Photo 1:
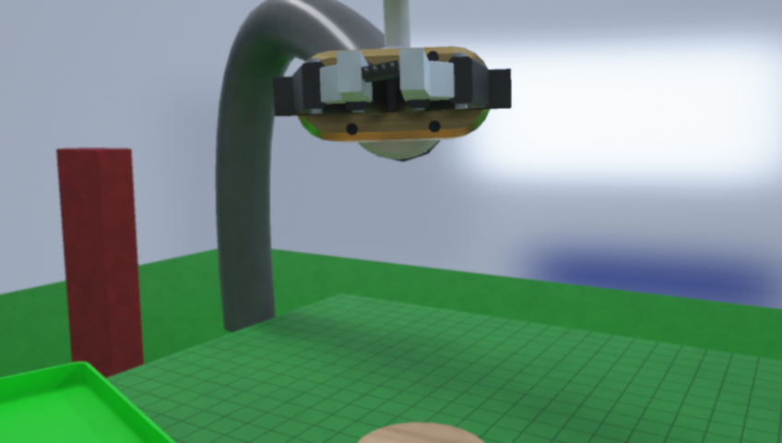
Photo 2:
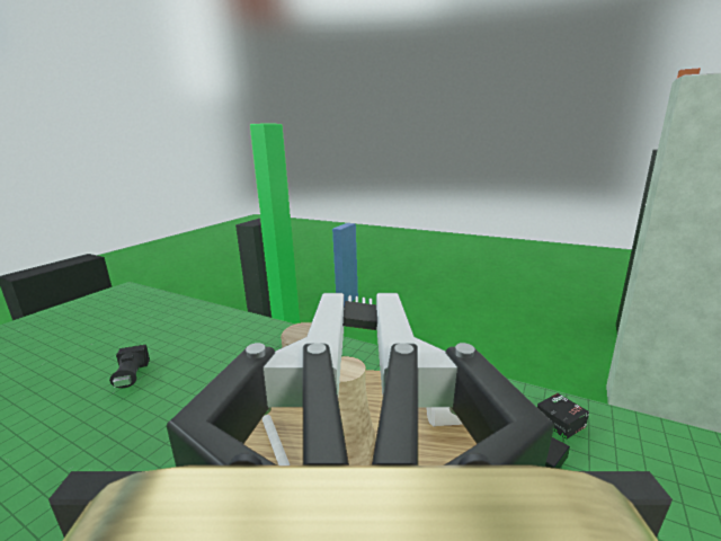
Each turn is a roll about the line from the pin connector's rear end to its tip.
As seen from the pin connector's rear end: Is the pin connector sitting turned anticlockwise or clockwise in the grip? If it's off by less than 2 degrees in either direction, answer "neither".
Clockwise

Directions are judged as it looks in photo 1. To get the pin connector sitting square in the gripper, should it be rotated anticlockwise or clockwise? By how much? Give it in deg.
Clockwise, 9 degrees

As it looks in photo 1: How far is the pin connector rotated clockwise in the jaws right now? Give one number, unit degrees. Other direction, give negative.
-9
